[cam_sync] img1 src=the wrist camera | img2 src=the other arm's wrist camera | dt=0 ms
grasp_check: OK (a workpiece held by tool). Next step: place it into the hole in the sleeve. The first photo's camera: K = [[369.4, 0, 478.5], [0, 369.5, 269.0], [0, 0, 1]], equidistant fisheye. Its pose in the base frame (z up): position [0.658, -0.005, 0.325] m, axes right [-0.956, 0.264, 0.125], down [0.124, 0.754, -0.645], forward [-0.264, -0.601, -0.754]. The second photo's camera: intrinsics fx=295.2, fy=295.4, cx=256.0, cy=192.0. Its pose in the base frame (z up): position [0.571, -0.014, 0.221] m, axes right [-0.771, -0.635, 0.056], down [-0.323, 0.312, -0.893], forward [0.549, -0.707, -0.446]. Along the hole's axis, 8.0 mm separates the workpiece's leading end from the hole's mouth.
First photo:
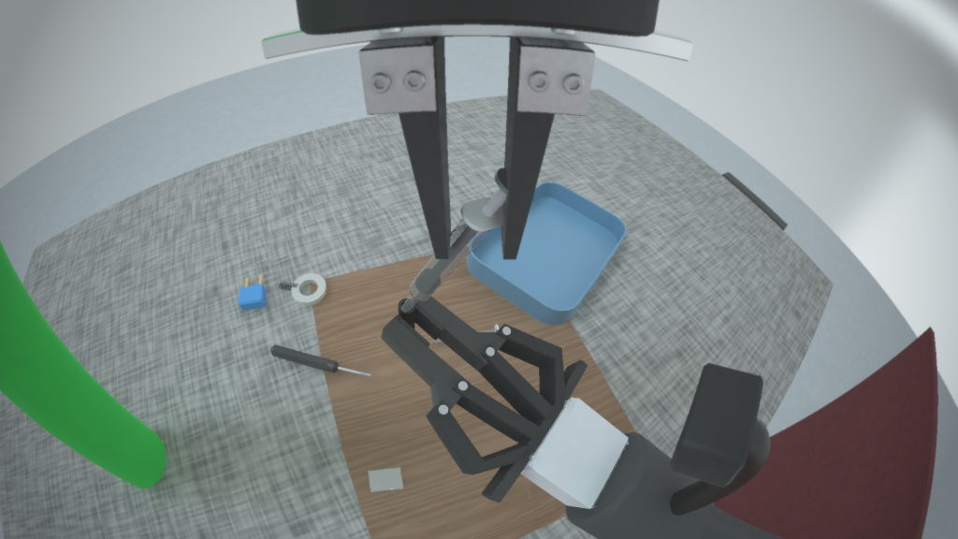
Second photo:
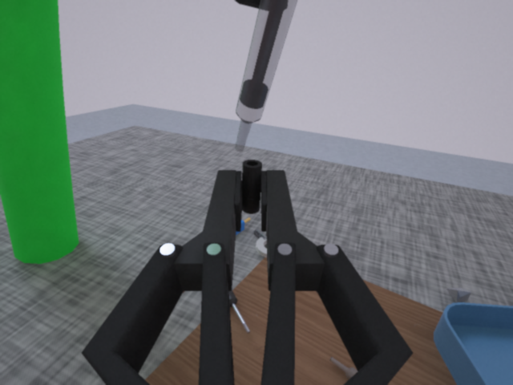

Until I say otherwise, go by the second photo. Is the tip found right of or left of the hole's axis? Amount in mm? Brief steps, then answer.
Tip at [239, 148], hole at [252, 163]
Gap along the axis ≈ 8.0 mm
Pushed straight in, it lands at [239, 166]
Its miss has a component of 13.2 px left
Scale that way ≈ 2.32 px/mm
Offset = 13.2 / 2.32 = 5.7 mm
=> left, 5.7 mm
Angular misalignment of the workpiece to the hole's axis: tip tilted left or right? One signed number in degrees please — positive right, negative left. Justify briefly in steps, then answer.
Tip at [239, 148]
50 mm back along its center line: [273, 19]
If it were straight, that would be at [240, 5]
The difference has a component of 32.8 px right
At about 3.24 px/mm, that's 32.8 / 3.24 = 10.1 mm
Its tail end leans asin(10.1 / 50) = 12° that way, so its tip points left
=> -12
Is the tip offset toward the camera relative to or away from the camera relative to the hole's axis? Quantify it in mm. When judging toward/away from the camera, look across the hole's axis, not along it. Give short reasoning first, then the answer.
The second photo: tip at [239, 148], hole at [252, 163]
The first photo: tip at [405, 308], hole at [406, 305]
Let g be the gap along the axis, d the offset away from the second photo's camera, and s the offset to the right in the second photo
s ≈ -5.7 mm
In the second photo it looks 5.8 mm out along the axis: 0.91 g + 0.41 d + 0.01 s = 5.8
In the first photo it looks -0.9 mm across the axis (right is positive): -0.76 d + 0.65 s = -0.9
Solving: g = 8.1 mm, d = -3.7 mm
=> toward, 3.7 mm
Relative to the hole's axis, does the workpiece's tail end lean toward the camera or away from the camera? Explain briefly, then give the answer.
If it were straight, the workpiece would be seen about 69° from end-on
It's seen about 50° from end-on
Its tail end leans 69 - 50 = 19° toward the camera, so its tip points away from the camera
=> toward
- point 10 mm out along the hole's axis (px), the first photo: [406, 294]
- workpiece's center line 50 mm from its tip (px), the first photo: [456, 248]
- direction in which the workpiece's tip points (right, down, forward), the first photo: [-0.52, 0.52, 0.68]
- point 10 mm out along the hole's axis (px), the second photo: [253, 141]
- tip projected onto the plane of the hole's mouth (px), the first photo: [405, 317]
